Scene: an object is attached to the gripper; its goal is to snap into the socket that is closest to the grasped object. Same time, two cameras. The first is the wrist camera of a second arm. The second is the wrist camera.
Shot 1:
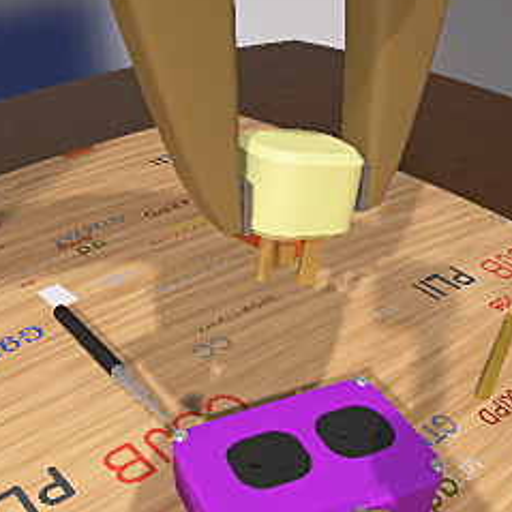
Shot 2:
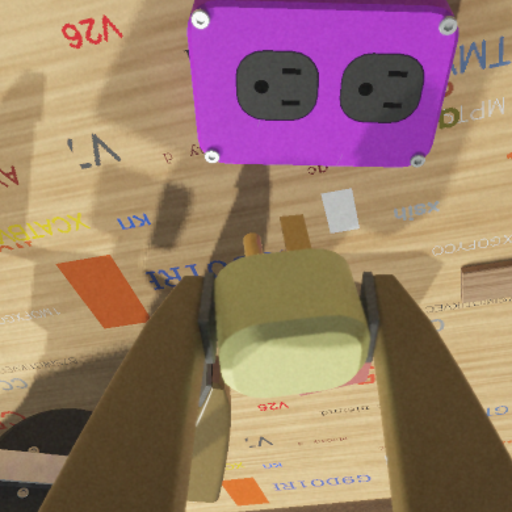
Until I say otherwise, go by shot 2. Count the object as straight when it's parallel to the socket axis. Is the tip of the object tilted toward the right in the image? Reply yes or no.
no
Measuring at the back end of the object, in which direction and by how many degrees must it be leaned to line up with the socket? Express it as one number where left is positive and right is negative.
+8°
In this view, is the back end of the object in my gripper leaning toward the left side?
No
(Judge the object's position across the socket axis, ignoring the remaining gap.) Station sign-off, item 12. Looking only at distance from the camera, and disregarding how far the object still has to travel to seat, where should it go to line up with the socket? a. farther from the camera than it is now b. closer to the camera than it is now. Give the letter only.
b
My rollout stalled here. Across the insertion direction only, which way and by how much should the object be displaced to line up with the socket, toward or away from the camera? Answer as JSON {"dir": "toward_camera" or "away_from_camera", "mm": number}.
{"dir": "toward_camera", "mm": 1.7}
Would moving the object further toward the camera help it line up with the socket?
Yes
